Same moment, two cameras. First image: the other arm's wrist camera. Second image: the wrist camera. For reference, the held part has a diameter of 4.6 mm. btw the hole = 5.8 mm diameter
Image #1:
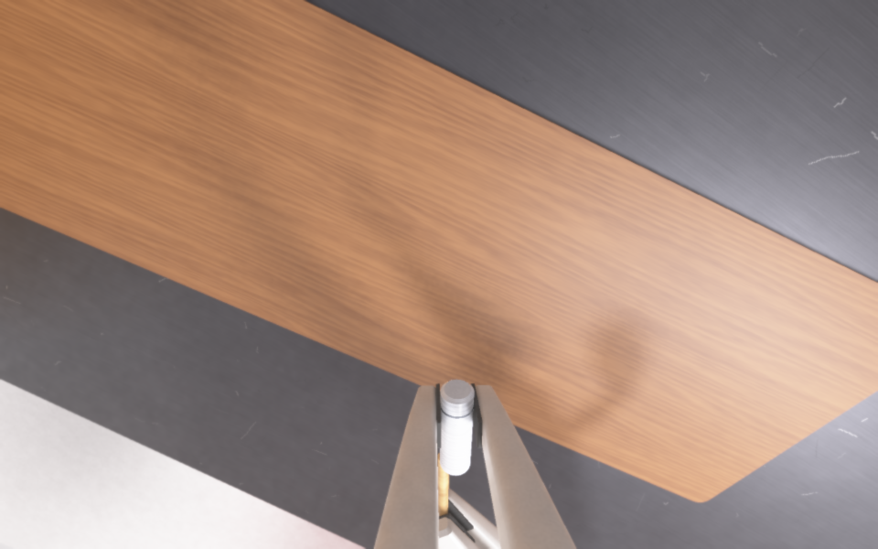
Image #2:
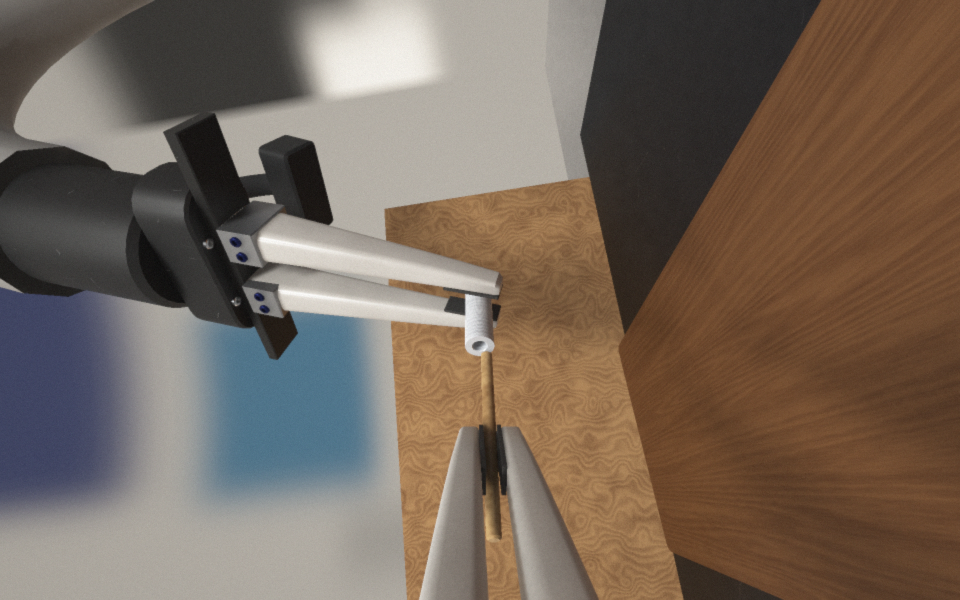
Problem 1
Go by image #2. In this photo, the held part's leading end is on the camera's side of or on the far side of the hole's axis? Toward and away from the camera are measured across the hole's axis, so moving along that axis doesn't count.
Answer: far side
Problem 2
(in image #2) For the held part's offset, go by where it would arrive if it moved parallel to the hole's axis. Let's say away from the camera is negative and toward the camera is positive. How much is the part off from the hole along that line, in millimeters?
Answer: -4.5 mm
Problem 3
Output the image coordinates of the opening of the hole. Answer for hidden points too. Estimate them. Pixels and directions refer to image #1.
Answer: (454, 461)
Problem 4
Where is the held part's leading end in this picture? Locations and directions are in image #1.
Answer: (443, 455)
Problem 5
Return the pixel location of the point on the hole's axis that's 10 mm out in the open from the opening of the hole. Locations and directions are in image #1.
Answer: (454, 477)
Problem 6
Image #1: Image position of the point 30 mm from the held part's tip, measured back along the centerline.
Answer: (442, 502)
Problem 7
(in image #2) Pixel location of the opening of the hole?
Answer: (479, 346)
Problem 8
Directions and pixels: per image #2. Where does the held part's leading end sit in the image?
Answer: (486, 353)
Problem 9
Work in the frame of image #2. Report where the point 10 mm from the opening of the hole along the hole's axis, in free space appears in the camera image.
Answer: (480, 366)
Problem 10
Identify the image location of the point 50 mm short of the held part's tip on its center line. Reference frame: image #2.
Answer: (491, 475)
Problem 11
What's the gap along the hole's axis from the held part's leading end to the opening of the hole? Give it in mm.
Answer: 0.1 mm
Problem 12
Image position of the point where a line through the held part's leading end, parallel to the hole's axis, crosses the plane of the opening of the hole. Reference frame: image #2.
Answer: (486, 353)
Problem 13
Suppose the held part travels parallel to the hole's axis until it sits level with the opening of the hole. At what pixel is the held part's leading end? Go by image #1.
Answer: (443, 455)
